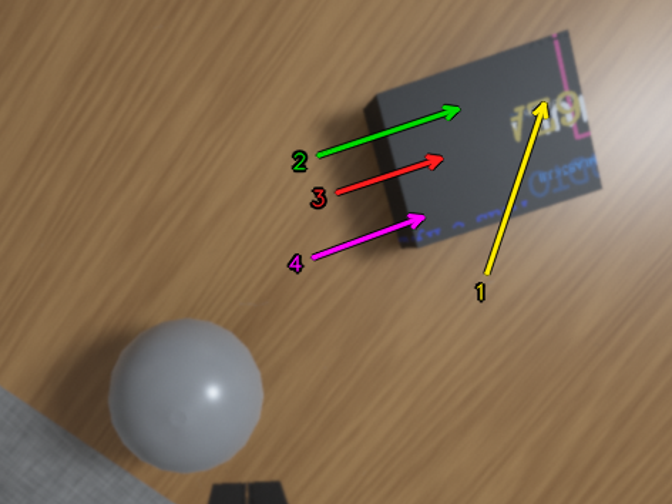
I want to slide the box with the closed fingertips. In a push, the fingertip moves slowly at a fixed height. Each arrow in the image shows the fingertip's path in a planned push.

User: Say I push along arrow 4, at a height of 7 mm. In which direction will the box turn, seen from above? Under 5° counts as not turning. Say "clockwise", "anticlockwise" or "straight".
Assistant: anticlockwise
